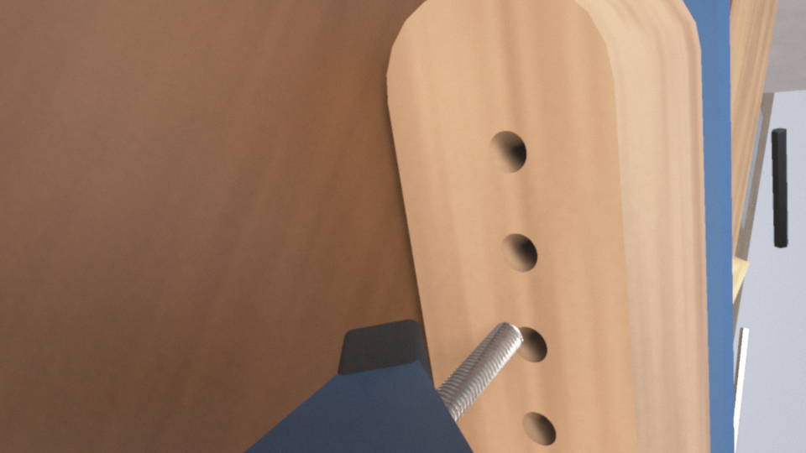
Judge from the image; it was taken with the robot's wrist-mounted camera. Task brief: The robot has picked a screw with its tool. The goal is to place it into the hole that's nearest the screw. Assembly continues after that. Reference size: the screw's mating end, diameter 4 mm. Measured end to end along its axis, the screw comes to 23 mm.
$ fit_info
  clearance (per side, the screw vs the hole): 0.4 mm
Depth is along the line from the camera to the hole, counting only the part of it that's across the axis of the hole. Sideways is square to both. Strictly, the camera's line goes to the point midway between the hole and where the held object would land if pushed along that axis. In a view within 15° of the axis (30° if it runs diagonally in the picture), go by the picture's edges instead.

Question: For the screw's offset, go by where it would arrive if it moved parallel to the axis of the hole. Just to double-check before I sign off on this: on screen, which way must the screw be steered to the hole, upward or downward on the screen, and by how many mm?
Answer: Downward, 2.5 mm
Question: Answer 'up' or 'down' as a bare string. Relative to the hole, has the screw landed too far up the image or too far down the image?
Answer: up
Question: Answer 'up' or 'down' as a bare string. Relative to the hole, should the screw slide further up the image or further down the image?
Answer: down
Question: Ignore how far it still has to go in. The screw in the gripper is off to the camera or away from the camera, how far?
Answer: Away from the camera, 1.2 mm.
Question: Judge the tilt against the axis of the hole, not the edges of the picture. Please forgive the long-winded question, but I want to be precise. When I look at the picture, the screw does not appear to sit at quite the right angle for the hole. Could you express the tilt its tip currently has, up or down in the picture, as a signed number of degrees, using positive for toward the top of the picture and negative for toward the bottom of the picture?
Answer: +5°
